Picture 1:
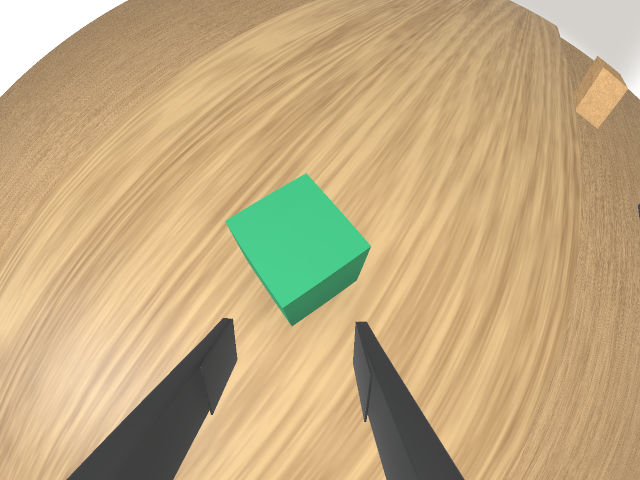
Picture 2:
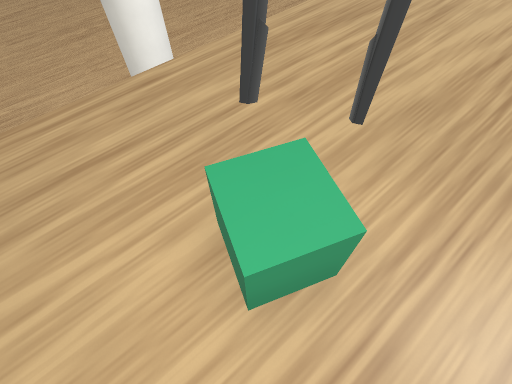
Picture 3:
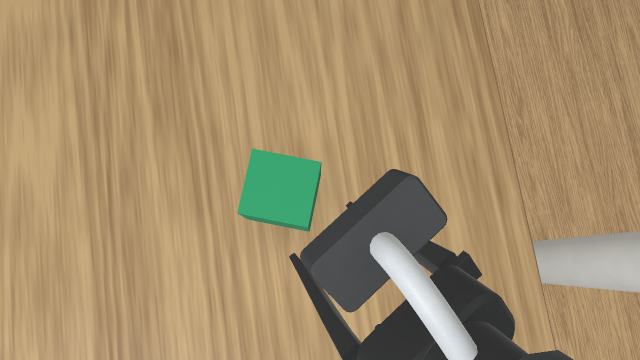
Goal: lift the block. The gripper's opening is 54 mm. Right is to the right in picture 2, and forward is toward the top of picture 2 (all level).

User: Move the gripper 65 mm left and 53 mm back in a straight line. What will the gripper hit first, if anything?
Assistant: The block
